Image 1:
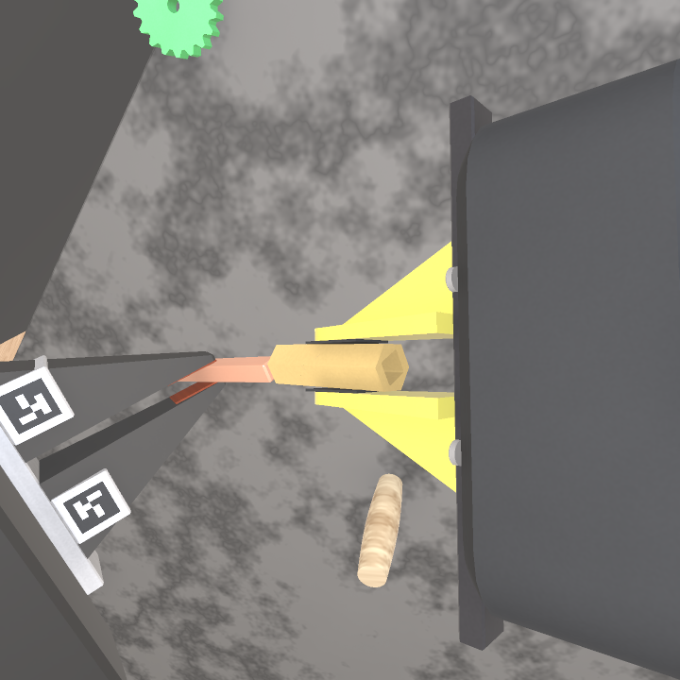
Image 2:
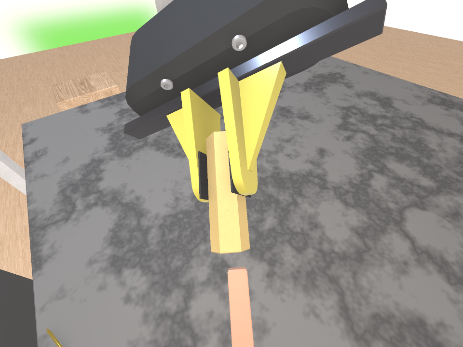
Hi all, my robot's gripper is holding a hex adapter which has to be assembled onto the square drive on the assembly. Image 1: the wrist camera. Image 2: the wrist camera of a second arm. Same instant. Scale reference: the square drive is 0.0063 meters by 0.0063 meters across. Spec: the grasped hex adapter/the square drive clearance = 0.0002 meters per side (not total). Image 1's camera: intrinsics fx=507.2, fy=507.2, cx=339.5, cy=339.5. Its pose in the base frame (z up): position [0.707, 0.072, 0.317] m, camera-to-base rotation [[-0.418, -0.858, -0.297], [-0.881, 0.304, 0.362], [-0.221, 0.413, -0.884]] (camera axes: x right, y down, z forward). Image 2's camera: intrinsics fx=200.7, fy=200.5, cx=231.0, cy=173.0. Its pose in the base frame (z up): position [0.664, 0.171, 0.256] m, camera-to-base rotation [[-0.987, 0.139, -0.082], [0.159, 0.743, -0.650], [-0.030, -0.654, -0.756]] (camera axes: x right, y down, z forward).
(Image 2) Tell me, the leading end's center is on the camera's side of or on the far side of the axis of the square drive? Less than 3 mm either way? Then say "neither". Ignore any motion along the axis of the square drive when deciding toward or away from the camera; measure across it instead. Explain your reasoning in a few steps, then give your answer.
Image 2: leading end at [230, 250], square drive at [237, 268]
Image 1: leading end at [284, 363], square drive at [273, 369]
Let g be the gap along the axis, d the offset away from image 2's camera, and s the offset to the right in image 2
s ≈ -1.8 mm
In image 2 it looks 5.6 mm out along the axis: 0.99 g + 0.12 d = 5.6
In image 1 it looks 3.2 mm out along the axis: 0.67 g + 0.65 d + 0.37 s = 3.2
Solving: g = 5.6 mm, d = 0.1 mm
=> neither
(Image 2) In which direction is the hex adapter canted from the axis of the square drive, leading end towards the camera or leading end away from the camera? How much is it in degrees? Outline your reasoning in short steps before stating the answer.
If it were straight, the hex adapter would be seen about 87° from end-on
It's seen about 83° from end-on
Its tail end leans 87 - 83 = 4° towards the camera, so its leading end points away from the camera
=> away, 4°
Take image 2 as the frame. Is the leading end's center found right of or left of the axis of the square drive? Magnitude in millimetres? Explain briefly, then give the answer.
Leading end at [230, 250], square drive at [237, 268]
Gap along the axis ≈ 5.7 mm
Pushed straight on, it lands at [231, 268]
Its miss has a component of 5.3 px left
Scale that way ≈ 2.99 px/mm
Offset = 5.3 / 2.99 = 1.8 mm
=> left, 1.8 mm
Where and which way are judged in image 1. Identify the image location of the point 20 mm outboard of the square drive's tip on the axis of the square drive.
[320, 368]
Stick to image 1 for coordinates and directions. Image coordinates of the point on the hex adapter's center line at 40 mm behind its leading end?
[386, 367]
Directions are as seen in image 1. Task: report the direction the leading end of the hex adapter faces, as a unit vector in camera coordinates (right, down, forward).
[-0.72, 0.01, 0.69]
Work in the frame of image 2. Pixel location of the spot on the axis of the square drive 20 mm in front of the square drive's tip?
[232, 208]
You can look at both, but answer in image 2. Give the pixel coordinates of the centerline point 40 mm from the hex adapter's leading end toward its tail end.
[223, 142]
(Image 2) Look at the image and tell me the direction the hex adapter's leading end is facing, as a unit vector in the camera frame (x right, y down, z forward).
[0.07, 0.97, -0.24]
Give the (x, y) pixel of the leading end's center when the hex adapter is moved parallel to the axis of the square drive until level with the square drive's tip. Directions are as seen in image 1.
[271, 364]
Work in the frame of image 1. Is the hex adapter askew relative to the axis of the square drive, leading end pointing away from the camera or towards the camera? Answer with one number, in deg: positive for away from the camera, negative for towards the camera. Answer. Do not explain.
4
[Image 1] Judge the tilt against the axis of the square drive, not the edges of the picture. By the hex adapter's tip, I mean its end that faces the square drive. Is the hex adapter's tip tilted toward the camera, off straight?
No.
